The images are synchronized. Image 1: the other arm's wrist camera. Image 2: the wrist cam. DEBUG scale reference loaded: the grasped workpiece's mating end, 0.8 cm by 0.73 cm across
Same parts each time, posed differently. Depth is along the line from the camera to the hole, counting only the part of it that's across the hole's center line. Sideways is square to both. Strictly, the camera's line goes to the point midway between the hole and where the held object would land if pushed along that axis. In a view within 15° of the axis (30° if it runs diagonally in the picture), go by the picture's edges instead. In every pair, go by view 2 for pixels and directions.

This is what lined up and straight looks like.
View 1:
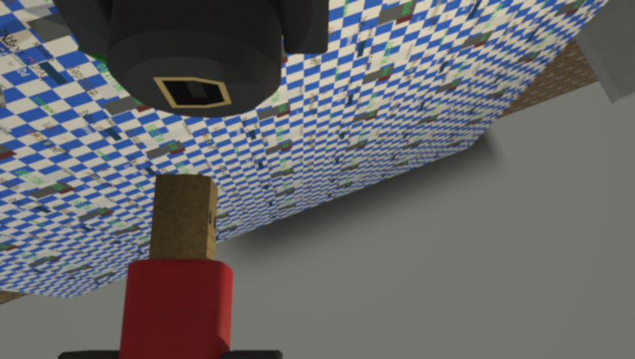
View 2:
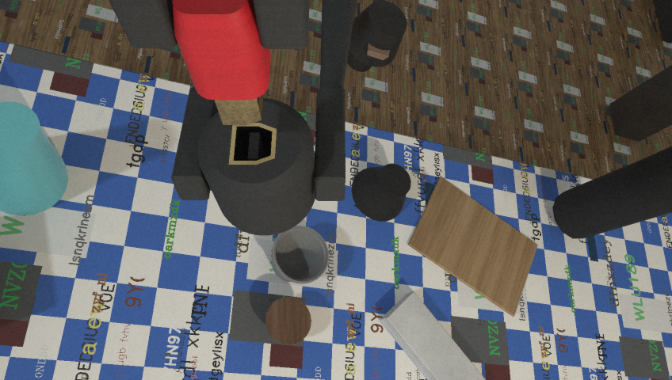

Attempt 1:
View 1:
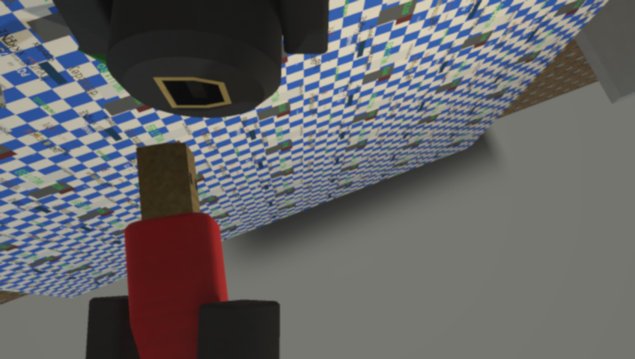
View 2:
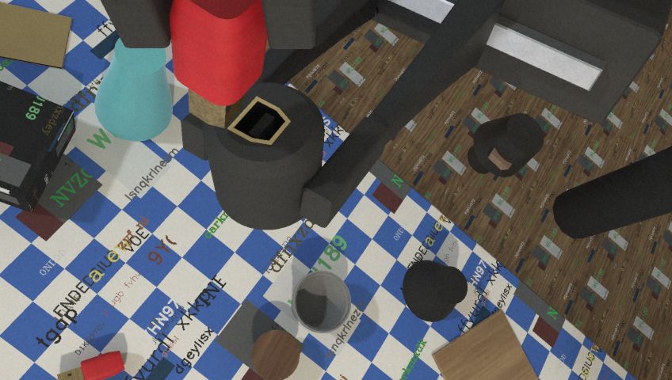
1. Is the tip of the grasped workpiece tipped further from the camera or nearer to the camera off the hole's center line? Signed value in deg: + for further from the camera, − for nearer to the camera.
6.4
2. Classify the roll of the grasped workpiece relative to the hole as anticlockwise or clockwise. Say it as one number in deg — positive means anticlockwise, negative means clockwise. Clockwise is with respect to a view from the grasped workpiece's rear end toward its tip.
0.4
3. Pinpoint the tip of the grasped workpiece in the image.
[217, 109]
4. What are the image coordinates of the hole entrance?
[261, 122]
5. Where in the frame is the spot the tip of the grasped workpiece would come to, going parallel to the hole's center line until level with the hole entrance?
[221, 131]
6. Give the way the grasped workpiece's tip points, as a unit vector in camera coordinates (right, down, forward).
[-0.20, 0.43, 0.88]

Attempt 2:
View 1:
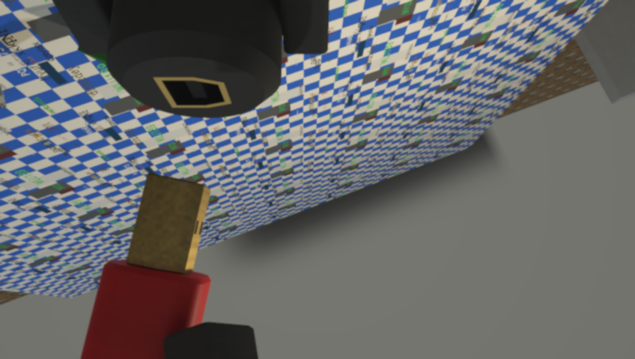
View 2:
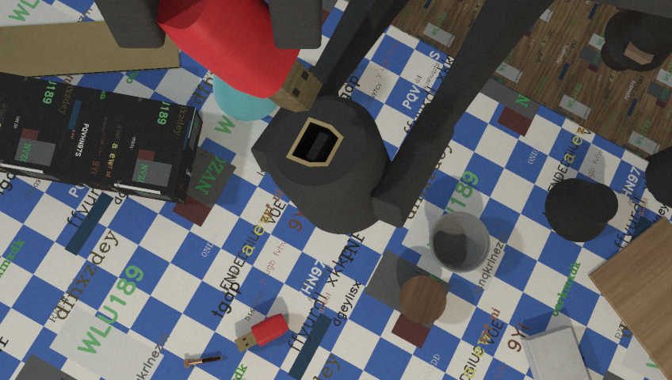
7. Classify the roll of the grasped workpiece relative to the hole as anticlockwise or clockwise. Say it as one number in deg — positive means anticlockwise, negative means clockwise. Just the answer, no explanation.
-3.3
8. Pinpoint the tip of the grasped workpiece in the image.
[302, 93]
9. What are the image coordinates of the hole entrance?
[316, 144]
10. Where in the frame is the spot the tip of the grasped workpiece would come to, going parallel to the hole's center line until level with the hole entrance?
[323, 129]
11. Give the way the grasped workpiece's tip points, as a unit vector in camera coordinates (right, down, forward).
[0.48, 0.31, 0.82]

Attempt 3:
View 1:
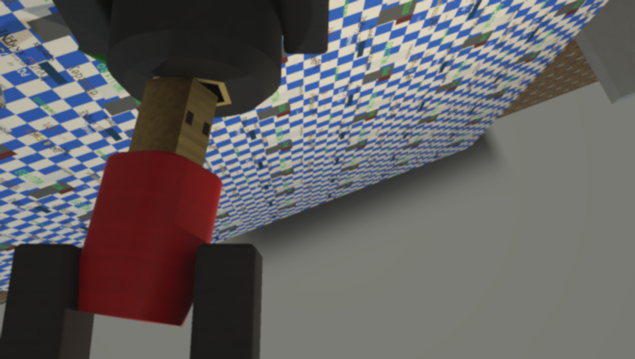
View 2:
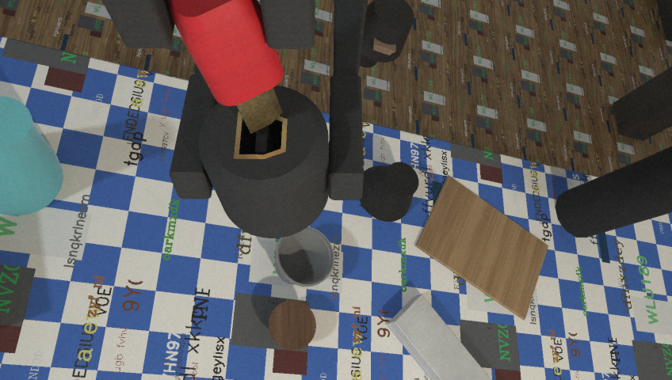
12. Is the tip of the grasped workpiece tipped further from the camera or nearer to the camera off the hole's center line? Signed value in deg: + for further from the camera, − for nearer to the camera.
-3.9
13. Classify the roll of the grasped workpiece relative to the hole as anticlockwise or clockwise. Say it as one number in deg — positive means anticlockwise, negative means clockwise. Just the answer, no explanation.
27.3
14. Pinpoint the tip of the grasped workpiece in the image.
[260, 111]
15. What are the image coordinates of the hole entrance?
[261, 135]
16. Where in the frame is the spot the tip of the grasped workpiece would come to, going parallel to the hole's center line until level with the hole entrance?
[261, 115]
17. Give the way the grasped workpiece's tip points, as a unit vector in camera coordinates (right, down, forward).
[0.13, 0.45, 0.89]

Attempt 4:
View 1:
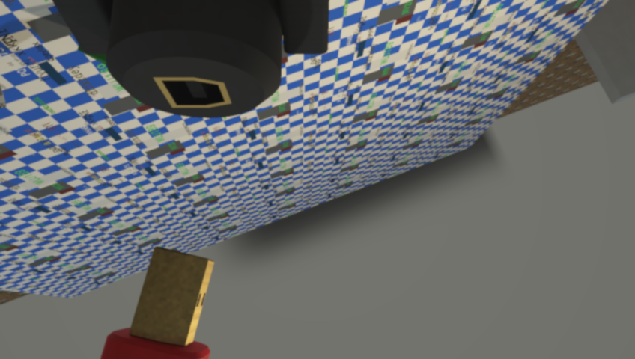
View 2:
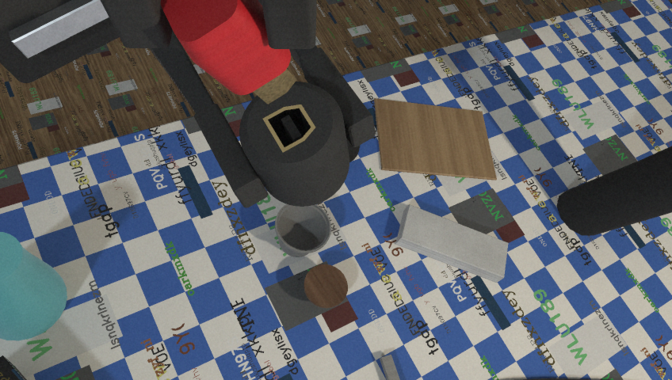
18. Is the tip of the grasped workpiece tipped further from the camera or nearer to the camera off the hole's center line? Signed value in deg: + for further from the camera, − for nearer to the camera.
6.5
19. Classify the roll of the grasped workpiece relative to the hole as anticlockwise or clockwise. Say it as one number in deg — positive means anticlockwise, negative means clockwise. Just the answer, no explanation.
-3.3
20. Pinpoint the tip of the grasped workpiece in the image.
[275, 78]
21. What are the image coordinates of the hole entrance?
[290, 125]
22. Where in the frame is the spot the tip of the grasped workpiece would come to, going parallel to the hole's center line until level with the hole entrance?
[293, 131]
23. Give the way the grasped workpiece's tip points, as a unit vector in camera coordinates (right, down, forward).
[0.24, 0.16, 0.96]

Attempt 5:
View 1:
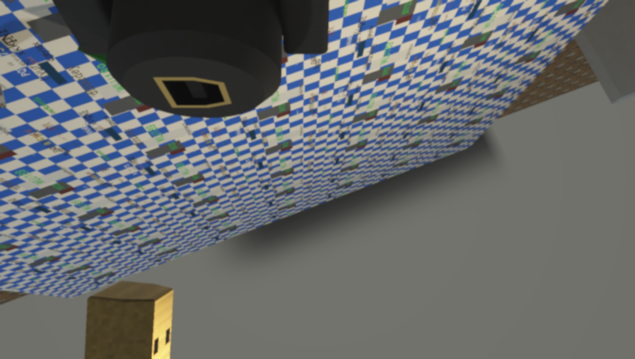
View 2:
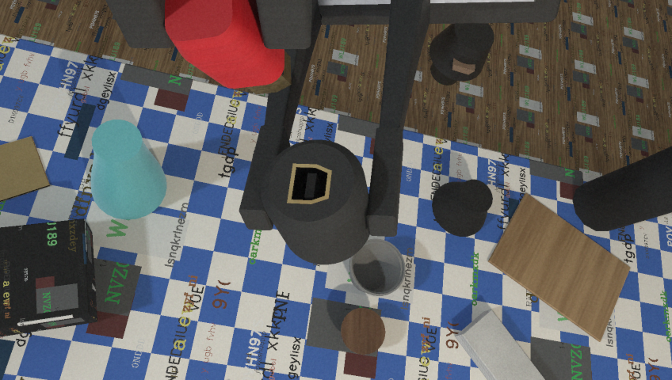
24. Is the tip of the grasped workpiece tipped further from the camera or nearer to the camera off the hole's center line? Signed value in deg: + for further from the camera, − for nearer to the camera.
15.1
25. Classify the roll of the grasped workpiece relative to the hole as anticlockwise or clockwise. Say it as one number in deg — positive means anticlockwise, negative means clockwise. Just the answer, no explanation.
5.0
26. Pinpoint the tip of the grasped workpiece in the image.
[273, 73]
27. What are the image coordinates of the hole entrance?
[310, 183]
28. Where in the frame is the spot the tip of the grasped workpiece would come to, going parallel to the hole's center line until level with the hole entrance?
[302, 147]
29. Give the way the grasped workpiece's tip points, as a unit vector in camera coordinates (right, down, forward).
[0.23, 0.11, 0.97]
